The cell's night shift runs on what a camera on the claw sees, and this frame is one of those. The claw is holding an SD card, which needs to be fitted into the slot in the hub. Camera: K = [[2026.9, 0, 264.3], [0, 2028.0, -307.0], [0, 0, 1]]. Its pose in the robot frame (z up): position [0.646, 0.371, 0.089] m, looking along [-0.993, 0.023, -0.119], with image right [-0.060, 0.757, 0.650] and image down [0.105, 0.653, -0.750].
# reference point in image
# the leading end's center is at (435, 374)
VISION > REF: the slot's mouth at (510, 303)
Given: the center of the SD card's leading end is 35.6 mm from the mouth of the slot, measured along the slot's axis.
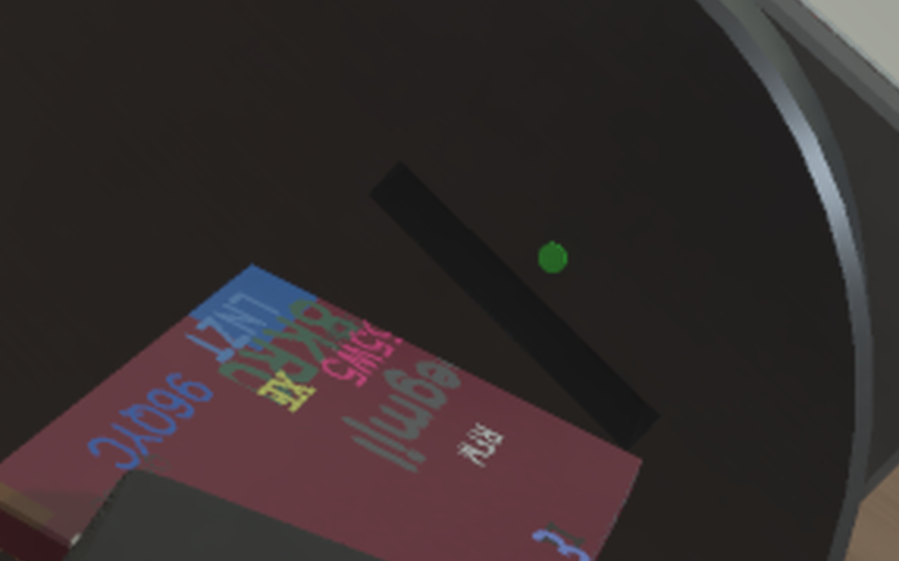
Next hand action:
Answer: Tilt the SD card's tail end 6.6 deg right and 6.9 deg up in the image, pivoting on its leading end. Turn it 21.0 deg clockwise, as seen from its tail end. Shift the SD card 1.3 mm left and 3.4 mm down in the image. Then guide it straight in.

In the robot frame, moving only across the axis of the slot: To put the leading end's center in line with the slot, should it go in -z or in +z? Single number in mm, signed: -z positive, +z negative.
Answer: 3.3

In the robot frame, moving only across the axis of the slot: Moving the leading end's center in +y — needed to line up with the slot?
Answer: Yes

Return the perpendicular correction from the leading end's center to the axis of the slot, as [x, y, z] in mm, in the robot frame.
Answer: [0.4, 1.3, -3.3]

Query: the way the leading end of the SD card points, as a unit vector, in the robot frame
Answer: [-0.95, 0.28, 0.17]
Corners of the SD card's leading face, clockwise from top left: (253, 263), (643, 459), (630, 493), (242, 295)
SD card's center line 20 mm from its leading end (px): (307, 524)
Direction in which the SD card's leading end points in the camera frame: [0.38, -0.04, 0.93]
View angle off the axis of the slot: 14.7 deg
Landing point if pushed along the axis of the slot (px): (527, 256)
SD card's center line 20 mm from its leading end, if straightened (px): (353, 477)
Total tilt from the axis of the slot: 9.6 deg
